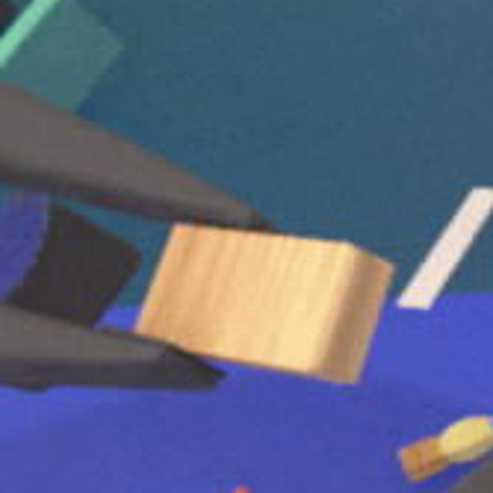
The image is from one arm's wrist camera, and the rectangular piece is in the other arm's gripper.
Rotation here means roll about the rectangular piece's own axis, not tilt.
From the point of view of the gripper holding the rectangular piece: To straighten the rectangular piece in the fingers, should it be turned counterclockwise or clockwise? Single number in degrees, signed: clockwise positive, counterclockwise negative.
-11
